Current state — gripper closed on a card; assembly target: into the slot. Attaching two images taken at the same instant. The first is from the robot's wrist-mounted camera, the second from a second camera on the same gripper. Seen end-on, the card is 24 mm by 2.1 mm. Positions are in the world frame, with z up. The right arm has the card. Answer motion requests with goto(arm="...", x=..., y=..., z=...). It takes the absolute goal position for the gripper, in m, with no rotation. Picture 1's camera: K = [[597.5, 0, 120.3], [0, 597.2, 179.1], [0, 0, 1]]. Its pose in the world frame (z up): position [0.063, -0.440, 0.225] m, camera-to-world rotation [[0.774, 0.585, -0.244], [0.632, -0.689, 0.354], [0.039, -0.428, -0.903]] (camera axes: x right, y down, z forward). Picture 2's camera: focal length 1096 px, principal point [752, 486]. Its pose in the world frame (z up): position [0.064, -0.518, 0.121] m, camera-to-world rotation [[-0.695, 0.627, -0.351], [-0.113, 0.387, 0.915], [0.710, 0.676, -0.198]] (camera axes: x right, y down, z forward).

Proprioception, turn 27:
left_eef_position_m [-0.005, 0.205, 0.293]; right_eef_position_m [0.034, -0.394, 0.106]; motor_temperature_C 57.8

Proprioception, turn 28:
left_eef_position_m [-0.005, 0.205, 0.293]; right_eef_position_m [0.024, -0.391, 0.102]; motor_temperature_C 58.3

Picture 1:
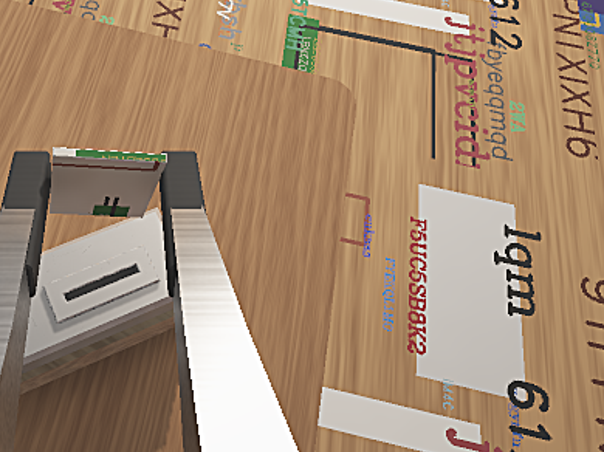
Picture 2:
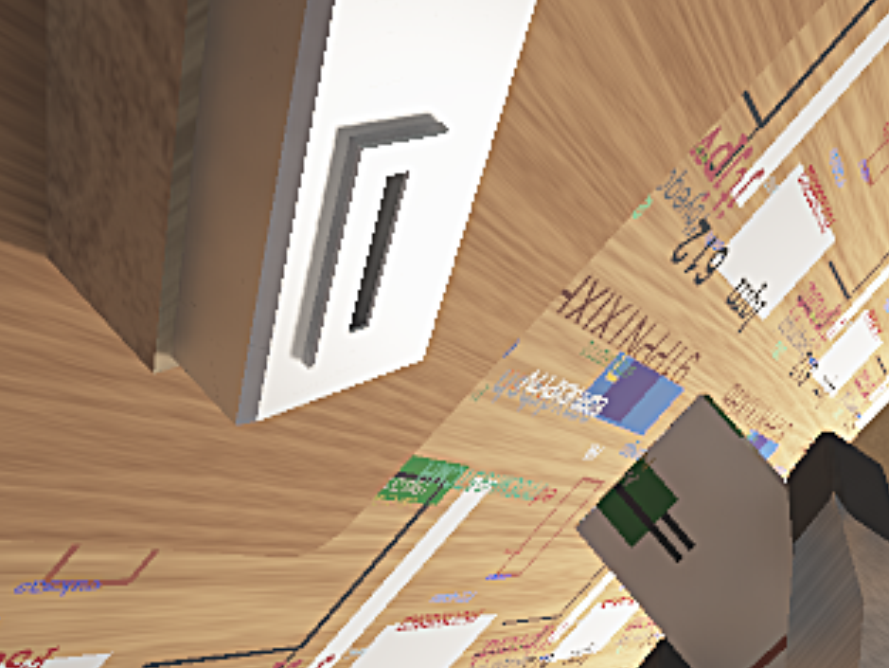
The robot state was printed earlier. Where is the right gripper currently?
[0.024, -0.391, 0.102]
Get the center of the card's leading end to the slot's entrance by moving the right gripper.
goto(arm="right", x=0.030, y=-0.395, z=0.062)
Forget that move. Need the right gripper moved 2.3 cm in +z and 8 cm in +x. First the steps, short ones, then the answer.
Now at [0.024, -0.391, 0.102]
Move by [0.080, 0.000, 0.023]
x: 0.024 + 0.080 = 0.104
y: -0.391 + 0.000 = -0.391
z: 0.102 + 0.023 = 0.125
So: goto(arm="right", x=0.104, y=-0.391, z=0.125)
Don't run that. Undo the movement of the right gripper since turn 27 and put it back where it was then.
goto(arm="right", x=0.034, y=-0.394, z=0.106)
